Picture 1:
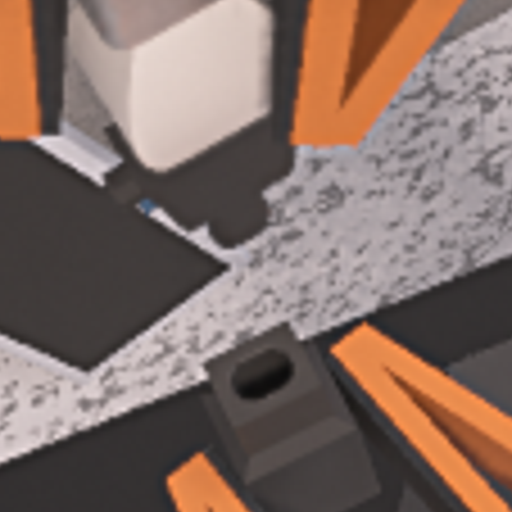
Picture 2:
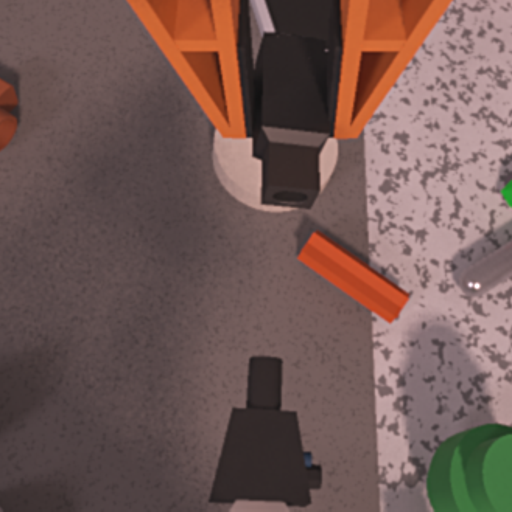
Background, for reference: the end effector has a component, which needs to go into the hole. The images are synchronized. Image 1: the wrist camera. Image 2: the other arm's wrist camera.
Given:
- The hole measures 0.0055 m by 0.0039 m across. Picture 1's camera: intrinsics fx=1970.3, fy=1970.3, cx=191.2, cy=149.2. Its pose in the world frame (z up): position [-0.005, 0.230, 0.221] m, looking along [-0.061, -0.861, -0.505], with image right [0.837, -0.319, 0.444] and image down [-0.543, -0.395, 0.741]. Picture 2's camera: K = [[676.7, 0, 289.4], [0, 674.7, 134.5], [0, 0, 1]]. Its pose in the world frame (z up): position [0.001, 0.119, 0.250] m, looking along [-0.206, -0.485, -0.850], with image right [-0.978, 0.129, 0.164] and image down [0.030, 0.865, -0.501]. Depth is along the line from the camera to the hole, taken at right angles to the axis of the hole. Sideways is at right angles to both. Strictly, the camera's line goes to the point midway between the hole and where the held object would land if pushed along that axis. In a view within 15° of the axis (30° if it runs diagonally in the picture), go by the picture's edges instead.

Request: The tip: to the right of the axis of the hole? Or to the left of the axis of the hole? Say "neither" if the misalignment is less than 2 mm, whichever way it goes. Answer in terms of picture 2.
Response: left
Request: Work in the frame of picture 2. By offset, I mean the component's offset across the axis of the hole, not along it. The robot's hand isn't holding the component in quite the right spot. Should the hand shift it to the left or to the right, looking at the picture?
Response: It should shift it to the right.
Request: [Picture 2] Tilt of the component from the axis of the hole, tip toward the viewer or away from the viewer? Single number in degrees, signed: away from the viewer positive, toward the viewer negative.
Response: +1
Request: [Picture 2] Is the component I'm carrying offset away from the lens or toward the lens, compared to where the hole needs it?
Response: It's offset away from the lens.
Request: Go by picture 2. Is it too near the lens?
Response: No
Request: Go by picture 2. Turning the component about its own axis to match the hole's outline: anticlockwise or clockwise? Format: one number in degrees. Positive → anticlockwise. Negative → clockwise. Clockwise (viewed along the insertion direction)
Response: -5
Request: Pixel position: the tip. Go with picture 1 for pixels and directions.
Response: (240, 225)
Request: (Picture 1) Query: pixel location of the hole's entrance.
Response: (261, 374)
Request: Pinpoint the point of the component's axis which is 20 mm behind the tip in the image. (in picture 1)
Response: (200, 100)
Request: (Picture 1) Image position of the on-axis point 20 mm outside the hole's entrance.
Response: (220, 288)
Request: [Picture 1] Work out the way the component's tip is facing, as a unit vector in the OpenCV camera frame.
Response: [0.15, 0.45, 0.88]
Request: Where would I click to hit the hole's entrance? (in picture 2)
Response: (290, 197)
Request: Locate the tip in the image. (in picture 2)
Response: (265, 359)
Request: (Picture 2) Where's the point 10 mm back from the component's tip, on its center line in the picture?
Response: (262, 434)
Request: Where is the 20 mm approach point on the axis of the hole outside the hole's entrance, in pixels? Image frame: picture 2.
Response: (290, 319)
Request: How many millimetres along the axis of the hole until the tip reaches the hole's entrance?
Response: 25.4 mm
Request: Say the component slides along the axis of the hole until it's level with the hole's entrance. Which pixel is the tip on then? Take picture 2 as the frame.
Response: (268, 199)
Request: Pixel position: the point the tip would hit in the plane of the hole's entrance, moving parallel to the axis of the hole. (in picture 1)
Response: (288, 342)
